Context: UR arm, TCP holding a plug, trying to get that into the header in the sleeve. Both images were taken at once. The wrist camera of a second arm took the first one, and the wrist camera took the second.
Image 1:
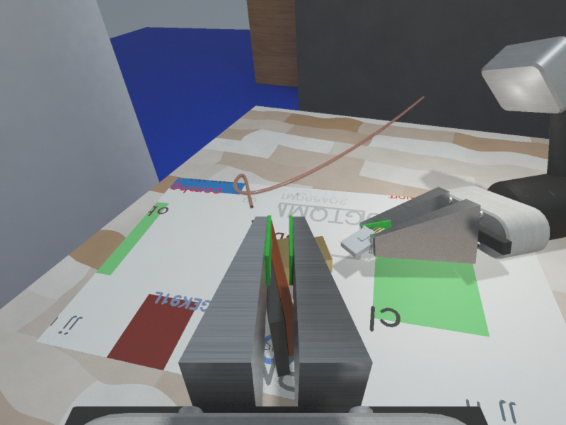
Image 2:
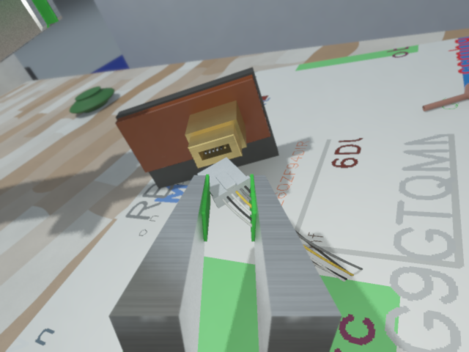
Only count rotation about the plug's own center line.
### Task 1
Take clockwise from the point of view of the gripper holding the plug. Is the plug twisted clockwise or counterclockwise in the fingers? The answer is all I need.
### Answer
Counterclockwise
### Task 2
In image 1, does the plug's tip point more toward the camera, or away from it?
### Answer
Toward
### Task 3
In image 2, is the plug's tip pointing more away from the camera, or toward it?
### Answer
Away
